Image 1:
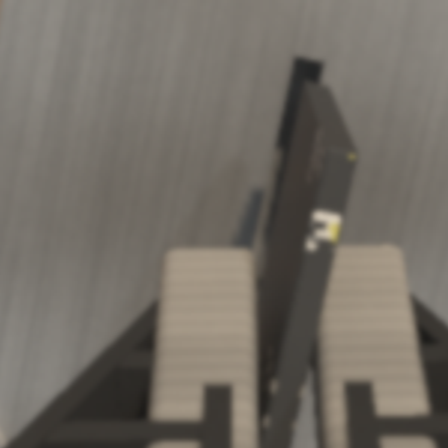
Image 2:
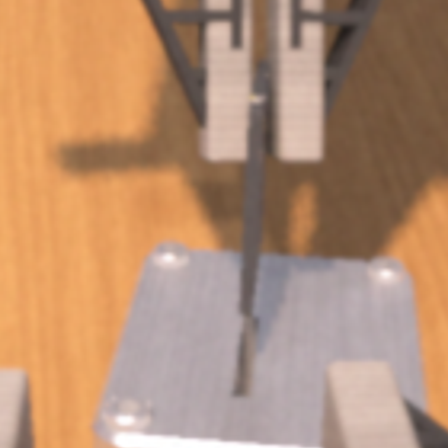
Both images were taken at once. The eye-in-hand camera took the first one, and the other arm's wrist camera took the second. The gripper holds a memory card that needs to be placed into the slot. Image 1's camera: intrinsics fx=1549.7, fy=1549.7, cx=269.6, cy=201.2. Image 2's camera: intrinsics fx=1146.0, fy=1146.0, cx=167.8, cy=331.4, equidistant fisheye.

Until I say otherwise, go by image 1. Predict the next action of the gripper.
It's lined up and straight, so guide it straight in.
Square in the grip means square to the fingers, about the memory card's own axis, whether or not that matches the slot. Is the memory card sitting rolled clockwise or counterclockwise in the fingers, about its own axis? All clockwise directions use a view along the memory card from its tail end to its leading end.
clockwise
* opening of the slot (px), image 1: [281, 187]
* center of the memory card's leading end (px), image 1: [286, 220]
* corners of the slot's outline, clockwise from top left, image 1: [294, 55], [325, 61], [268, 315], [239, 309]
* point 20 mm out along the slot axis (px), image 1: [288, 236]
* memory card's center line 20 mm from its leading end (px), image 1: [295, 281]
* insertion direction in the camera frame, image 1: [-0.02, -0.21, 0.98]
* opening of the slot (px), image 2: [246, 354]
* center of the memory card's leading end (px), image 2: [250, 278]
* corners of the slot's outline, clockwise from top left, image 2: [243, 315], [259, 316], [250, 397], [231, 396]
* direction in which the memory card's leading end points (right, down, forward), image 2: [-0.01, 0.86, 0.52]
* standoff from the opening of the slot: 14.1 mm
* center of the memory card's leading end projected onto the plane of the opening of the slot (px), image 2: [246, 354]
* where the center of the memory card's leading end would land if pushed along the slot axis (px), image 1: [281, 187]
